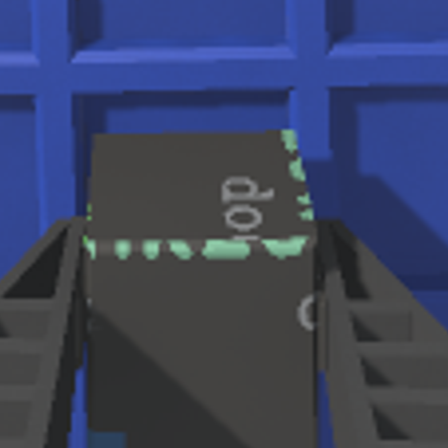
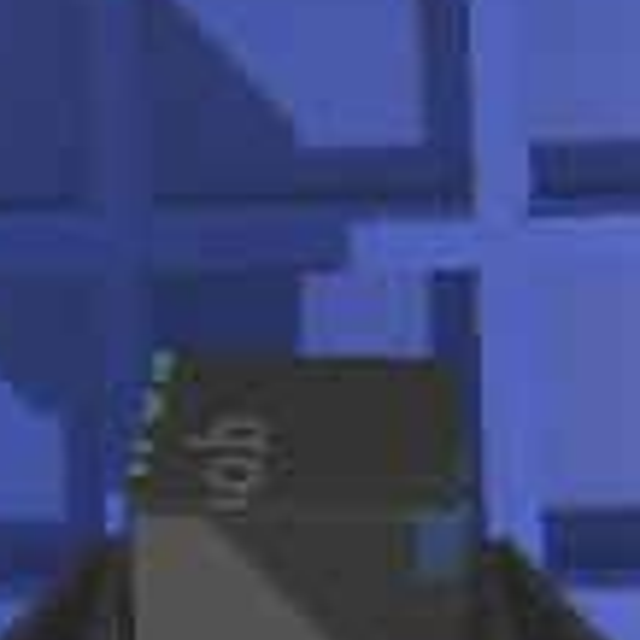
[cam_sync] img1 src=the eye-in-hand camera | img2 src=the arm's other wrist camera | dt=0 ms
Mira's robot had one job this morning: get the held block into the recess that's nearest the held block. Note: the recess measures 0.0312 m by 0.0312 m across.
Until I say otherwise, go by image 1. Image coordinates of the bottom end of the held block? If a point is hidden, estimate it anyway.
(194, 225)

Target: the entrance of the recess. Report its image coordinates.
(188, 200)

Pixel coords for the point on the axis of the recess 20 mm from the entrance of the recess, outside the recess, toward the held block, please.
(188, 295)

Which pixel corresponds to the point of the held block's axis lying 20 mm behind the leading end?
(201, 330)

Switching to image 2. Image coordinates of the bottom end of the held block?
(306, 495)

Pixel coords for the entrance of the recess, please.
(314, 432)

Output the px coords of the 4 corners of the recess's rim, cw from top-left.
(153, 283), (465, 275), (475, 581), (165, 587)

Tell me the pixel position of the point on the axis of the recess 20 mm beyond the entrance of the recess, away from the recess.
(318, 565)

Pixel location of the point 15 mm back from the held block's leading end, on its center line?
(301, 602)

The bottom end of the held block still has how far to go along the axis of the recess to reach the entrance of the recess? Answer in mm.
7.9 mm

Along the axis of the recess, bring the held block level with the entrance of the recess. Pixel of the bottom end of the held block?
(305, 446)

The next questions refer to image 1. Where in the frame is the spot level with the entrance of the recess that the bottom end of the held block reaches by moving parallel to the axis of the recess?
(194, 190)

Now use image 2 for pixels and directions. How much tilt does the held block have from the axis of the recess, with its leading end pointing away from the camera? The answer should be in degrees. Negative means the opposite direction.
0.2

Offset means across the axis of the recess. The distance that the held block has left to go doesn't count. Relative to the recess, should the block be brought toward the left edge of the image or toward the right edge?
It should be brought toward the right edge.

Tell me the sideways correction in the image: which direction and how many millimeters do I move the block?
Right, 1.0 mm

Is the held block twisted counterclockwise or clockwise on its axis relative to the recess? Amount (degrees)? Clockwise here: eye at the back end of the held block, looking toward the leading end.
Clockwise, 1.5 deg

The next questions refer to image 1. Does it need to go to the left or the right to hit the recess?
left
